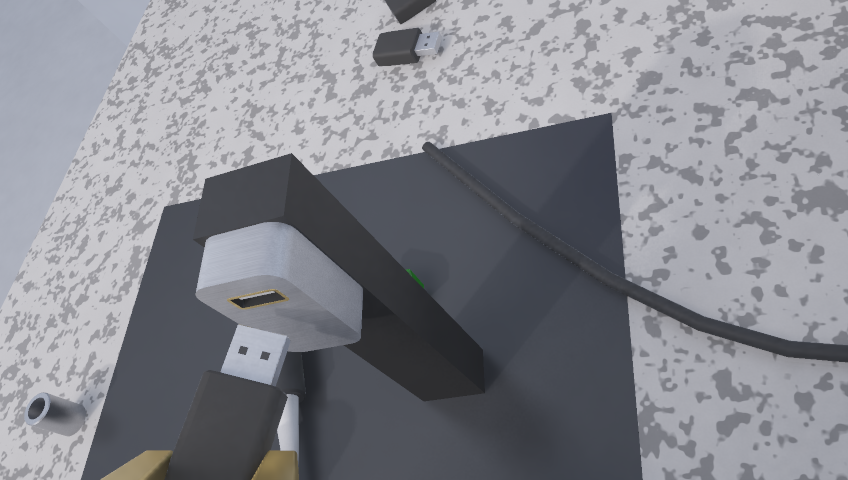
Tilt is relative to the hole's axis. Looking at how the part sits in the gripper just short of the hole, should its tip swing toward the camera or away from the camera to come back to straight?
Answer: Its tip should swing 10.5° away from the camera.
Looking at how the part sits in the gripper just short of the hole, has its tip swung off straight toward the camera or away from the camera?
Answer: Its tip has swung 10.5° toward the camera.
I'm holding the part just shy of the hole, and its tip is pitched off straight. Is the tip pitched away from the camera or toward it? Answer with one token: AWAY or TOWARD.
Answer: TOWARD
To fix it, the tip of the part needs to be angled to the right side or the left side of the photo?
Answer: It needs to be angled to the left side.
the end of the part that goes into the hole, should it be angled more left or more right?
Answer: left
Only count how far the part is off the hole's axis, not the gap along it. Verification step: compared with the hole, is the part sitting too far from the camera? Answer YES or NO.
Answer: YES
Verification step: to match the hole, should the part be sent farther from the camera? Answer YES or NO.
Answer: NO
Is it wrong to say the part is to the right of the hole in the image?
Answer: No
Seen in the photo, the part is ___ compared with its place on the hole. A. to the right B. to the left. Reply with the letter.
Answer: A
